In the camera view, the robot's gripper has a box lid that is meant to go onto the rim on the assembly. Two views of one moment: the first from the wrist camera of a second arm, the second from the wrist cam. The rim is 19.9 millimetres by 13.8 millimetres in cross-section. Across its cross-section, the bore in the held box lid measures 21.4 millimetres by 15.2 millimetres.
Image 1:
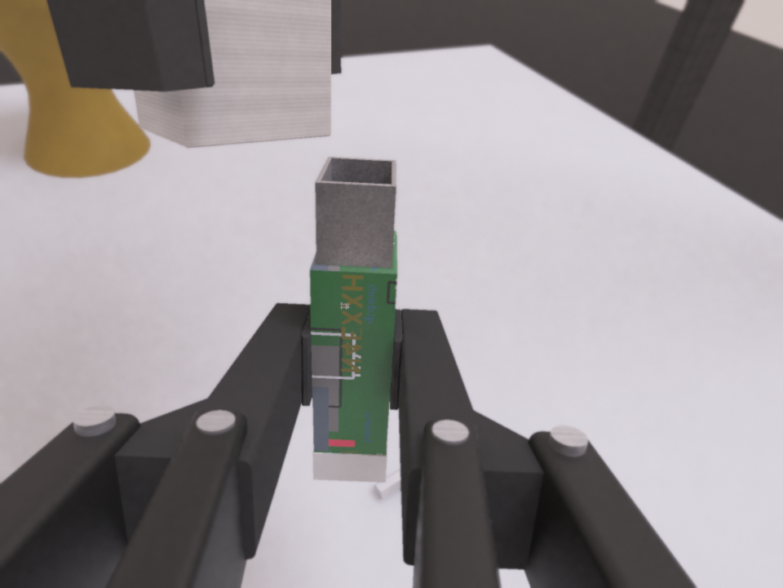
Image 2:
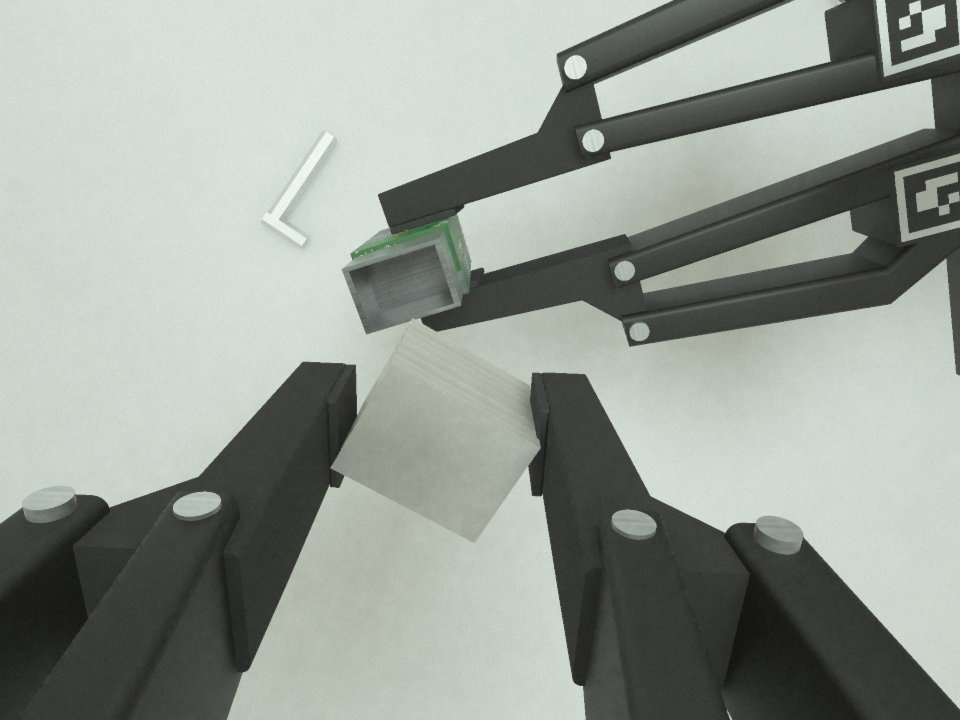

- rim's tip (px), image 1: (359, 170)
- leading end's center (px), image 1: (236, 132)
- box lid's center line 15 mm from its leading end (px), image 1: (229, 37)
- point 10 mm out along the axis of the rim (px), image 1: (360, 113)
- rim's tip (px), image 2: (401, 287)
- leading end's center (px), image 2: (446, 393)
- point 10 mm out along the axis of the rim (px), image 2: (395, 298)
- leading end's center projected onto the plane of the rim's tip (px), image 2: (447, 382)
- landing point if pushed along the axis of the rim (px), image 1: (239, 167)

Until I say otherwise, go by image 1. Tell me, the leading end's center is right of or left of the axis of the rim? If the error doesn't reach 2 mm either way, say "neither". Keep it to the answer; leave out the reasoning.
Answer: left

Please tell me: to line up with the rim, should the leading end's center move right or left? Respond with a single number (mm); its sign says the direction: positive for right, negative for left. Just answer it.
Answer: 21.5

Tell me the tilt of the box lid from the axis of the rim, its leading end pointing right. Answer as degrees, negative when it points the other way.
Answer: 0

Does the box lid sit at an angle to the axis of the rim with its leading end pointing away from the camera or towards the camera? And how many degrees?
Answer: towards, 1°

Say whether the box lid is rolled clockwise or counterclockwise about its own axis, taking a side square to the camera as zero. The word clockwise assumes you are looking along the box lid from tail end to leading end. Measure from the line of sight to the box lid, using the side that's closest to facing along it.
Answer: counterclockwise

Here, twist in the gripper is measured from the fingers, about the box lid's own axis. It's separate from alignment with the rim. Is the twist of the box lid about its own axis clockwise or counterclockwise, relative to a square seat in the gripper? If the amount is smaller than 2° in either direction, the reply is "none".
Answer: clockwise

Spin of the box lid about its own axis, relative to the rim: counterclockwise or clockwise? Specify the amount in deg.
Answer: clockwise, 48°

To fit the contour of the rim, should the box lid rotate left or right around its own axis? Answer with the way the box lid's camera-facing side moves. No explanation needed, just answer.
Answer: right

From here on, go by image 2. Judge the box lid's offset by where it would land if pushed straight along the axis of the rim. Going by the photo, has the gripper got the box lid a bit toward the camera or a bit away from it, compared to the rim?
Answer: A bit away from the camera, 16.3 mm.

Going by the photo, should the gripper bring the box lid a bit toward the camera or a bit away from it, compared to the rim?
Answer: A bit toward the camera, 16.3 mm.
